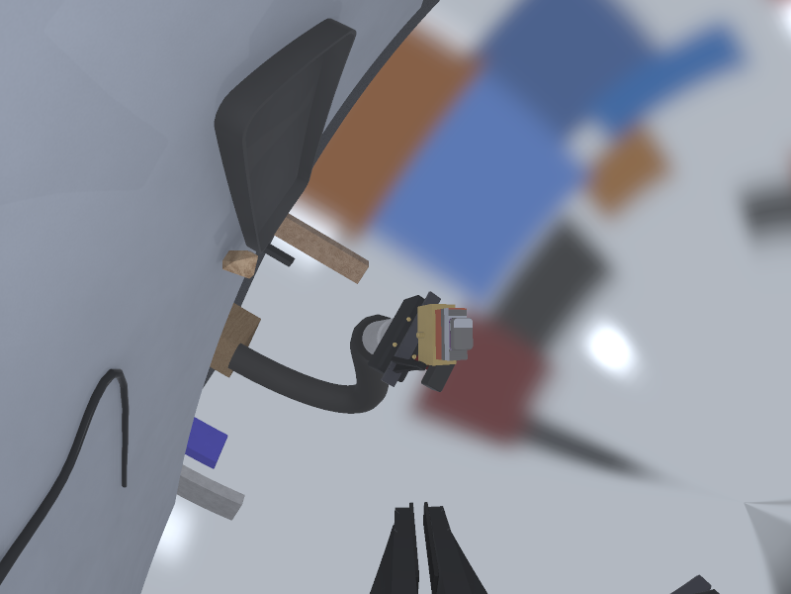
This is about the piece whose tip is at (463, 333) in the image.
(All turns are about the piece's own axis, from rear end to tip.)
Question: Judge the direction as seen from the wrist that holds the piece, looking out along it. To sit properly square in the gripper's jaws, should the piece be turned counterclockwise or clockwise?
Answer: Counterclockwise
